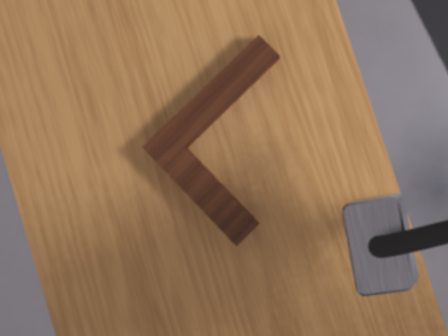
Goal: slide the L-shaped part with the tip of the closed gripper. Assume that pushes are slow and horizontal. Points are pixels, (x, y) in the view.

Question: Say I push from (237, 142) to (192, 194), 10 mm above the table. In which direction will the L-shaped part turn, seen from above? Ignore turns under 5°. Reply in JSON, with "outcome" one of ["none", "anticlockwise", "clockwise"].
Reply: {"outcome": "clockwise"}
